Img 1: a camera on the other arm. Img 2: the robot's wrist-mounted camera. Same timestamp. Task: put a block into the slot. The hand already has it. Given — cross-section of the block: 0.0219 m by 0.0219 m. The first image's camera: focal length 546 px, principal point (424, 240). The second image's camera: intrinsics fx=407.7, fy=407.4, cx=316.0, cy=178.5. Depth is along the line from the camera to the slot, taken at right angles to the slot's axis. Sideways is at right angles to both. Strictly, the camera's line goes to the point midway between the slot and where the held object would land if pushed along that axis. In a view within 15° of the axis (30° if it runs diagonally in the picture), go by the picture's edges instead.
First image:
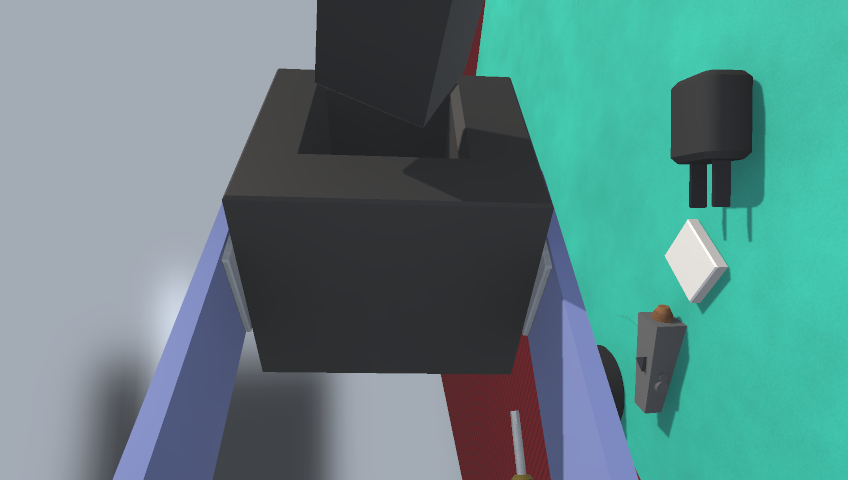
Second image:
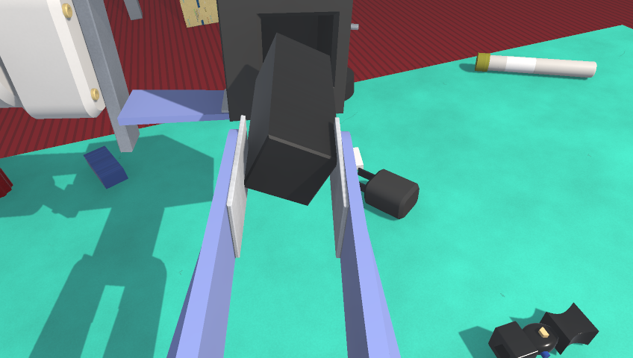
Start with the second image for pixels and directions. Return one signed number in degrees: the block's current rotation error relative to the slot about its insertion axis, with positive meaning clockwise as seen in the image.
23
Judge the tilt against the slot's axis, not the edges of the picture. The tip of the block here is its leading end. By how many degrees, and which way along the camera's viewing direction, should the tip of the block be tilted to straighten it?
3° away from the camera
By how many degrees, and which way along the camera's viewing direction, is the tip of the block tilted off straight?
3° toward the camera
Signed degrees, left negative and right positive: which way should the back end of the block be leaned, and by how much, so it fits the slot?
+12°
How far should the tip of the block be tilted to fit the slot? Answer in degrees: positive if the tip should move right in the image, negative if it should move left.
-12°
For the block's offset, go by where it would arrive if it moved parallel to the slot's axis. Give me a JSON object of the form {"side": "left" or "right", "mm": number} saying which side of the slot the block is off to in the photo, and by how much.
{"side": "left", "mm": 4.4}
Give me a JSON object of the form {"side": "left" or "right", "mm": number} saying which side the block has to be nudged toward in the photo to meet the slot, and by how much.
{"side": "right", "mm": 4.4}
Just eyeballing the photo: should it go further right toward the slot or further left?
It should go further right.
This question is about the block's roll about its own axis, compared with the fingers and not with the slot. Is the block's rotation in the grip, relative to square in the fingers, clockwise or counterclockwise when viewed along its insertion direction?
Clockwise
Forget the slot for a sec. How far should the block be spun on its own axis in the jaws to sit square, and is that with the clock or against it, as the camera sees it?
23 degrees against the clock
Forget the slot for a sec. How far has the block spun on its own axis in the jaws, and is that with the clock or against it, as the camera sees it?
23 degrees with the clock
